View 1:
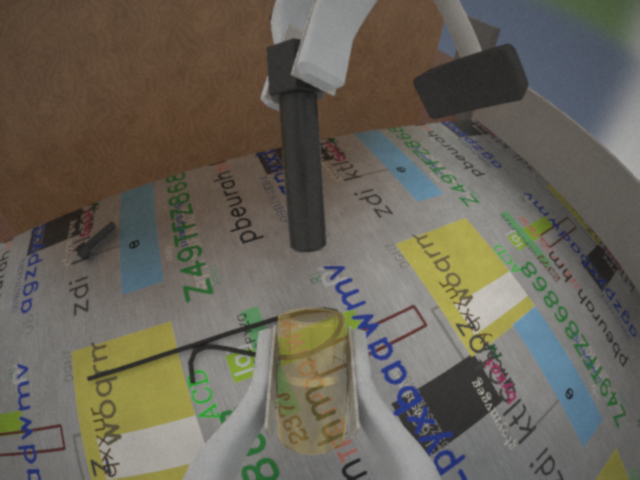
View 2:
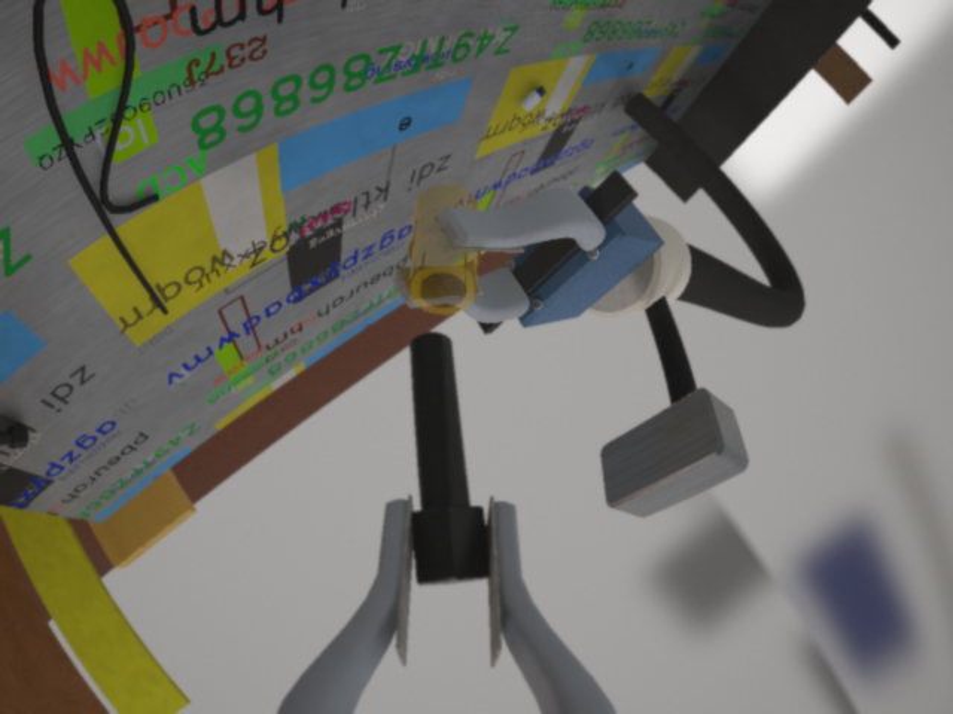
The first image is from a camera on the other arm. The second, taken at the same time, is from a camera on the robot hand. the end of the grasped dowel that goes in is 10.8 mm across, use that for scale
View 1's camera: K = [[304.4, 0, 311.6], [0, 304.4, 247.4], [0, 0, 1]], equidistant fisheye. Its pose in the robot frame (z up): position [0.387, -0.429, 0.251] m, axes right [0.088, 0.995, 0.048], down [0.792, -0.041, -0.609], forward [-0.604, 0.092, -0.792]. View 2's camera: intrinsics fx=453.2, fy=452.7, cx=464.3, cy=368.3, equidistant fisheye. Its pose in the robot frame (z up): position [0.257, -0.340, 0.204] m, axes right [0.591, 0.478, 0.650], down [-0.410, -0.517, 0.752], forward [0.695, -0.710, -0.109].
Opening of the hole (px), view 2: x=442, y=290
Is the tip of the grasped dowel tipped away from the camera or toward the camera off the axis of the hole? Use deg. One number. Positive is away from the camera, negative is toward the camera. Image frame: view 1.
10.3
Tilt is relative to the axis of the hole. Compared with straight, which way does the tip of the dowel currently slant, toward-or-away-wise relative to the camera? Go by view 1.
Away from the camera
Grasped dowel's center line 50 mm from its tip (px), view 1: x=296, y=76
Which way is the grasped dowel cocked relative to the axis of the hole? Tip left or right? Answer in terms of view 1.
Right
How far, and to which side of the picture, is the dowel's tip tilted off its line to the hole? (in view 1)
4.0° to the right
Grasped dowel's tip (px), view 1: x=308, y=248
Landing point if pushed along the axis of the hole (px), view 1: x=308, y=313
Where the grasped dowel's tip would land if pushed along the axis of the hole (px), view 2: x=434, y=290
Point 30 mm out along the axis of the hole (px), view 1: x=312, y=211
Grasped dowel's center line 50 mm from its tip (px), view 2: x=449, y=542
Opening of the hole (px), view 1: x=312, y=315
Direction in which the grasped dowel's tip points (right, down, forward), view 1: [0.07, 0.97, 0.24]
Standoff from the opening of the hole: 19.4 mm
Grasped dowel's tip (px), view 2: x=430, y=341
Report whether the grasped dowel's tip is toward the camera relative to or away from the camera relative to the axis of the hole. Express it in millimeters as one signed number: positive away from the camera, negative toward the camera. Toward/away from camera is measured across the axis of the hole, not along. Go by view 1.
2.1
